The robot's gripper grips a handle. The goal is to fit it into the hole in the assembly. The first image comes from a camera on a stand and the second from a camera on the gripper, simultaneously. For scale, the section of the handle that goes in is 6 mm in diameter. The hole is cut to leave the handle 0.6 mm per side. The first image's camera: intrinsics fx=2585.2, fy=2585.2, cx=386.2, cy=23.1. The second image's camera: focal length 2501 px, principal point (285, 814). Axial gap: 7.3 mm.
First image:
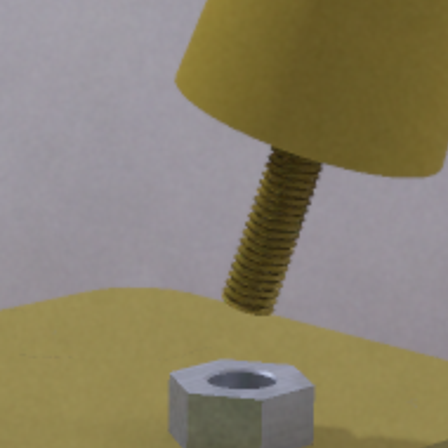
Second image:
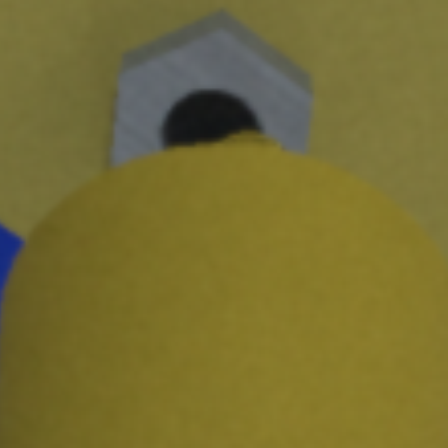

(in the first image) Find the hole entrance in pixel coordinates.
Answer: (241, 378)
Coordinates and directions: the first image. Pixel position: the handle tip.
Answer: (246, 304)
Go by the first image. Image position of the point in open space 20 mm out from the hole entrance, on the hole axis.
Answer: (246, 192)
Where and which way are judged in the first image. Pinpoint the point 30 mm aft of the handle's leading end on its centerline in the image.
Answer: (336, 42)
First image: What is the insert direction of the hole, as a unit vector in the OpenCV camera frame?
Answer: [-0.03, 0.99, 0.14]
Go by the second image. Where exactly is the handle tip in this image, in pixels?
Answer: (250, 168)
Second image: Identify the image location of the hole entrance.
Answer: (210, 142)
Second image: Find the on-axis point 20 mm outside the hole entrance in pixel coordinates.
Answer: (206, 220)
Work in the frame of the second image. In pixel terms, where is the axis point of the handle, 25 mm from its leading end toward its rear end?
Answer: (230, 389)
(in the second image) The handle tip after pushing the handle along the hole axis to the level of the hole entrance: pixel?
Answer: (250, 141)
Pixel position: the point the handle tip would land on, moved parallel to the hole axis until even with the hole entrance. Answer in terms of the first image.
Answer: (245, 371)
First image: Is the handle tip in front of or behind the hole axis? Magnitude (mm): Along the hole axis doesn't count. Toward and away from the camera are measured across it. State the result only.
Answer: Behind, 2.8 mm
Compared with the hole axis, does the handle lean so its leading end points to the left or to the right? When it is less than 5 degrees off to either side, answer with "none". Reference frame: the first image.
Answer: Left
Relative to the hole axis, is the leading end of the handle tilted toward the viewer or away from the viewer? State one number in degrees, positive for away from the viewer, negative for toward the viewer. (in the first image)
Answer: +5
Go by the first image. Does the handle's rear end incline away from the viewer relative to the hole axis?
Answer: No
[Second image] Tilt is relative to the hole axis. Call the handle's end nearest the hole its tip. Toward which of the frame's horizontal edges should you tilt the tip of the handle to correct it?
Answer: Toward the bottom edge
